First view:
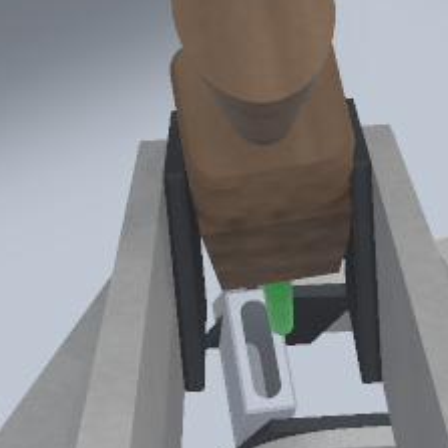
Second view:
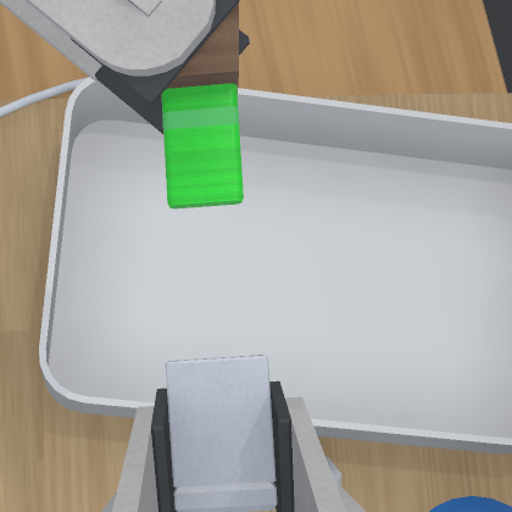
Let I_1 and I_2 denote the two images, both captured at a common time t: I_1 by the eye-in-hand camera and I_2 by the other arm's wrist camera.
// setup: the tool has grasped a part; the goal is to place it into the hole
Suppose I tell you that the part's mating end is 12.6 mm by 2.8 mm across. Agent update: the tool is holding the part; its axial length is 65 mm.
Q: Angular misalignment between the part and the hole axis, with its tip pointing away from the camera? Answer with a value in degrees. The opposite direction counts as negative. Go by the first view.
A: 2

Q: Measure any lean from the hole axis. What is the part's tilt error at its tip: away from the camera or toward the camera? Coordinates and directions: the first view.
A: The tip is off by 2° away from the camera.

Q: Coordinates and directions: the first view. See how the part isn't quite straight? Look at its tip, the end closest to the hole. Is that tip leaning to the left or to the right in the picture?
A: Right

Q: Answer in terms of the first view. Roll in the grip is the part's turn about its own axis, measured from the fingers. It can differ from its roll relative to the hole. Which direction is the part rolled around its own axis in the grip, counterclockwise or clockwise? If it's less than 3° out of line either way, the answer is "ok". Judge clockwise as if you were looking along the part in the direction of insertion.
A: Counterclockwise

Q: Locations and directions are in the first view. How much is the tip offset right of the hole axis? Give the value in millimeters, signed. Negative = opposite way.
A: 0
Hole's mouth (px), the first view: (260, 348)
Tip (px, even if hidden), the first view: (273, 284)
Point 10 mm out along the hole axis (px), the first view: (265, 325)
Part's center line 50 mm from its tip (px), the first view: (259, 92)
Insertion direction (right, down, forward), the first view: [0.05, 0.47, 0.88]
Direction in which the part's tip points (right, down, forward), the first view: [0.14, 0.46, 0.88]
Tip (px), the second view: (205, 204)
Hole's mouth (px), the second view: (216, 358)
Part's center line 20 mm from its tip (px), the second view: (198, 86)
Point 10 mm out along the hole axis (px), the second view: (212, 298)
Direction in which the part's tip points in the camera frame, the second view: [0.05, 1.00, -0.06]
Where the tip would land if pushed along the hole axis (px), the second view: (215, 358)
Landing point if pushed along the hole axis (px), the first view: (260, 349)
